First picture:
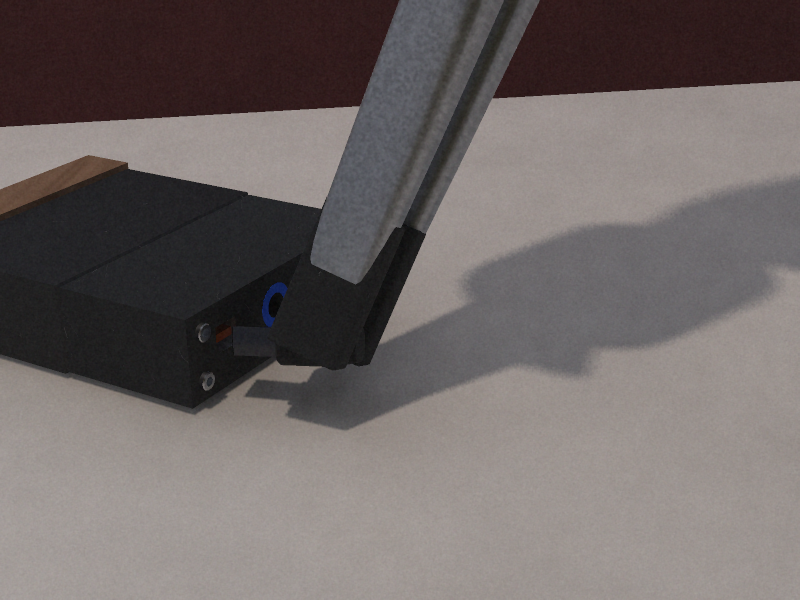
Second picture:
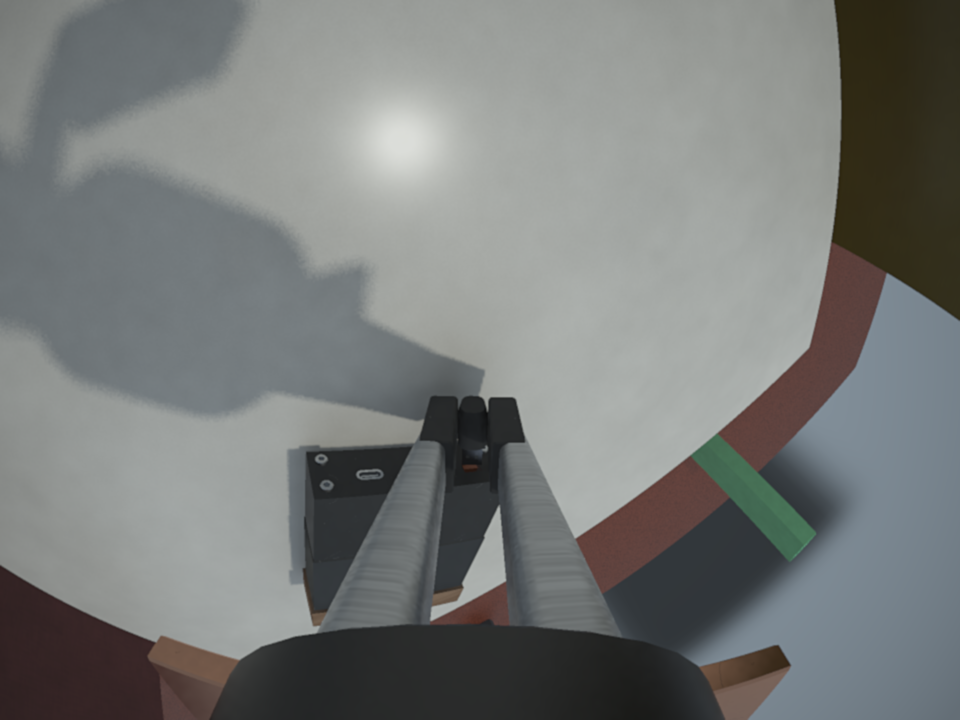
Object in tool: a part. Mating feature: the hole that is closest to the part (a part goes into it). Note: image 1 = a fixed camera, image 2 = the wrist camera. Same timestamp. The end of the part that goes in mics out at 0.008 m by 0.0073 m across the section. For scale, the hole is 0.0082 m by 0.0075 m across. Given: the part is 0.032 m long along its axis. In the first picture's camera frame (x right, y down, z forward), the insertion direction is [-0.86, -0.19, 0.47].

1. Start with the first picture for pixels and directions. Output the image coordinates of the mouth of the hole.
(226, 335)
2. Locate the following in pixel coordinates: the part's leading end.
(237, 340)
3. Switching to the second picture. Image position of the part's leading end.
(472, 458)
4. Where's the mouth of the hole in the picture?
(470, 465)
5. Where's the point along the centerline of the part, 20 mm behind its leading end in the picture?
(472, 426)
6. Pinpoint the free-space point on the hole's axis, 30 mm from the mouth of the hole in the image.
(490, 410)
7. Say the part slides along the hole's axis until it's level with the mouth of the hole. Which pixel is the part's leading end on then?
(469, 464)
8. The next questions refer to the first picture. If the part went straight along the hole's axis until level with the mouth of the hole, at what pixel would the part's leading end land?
(226, 337)
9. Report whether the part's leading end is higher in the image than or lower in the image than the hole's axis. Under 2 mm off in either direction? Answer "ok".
ok
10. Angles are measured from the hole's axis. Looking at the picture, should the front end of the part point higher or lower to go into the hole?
higher
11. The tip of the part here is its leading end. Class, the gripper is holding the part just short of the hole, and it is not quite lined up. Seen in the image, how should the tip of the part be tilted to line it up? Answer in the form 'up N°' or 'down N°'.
up 12°
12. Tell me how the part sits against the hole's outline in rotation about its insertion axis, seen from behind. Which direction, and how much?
Clockwise, 23 degrees
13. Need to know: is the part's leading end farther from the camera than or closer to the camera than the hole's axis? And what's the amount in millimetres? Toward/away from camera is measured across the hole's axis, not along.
0 mm
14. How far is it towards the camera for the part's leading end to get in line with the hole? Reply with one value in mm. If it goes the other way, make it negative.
0
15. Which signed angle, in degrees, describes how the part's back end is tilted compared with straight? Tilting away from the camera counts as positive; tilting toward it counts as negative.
+13°
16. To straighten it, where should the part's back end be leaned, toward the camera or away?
It should be leaned toward the camera.
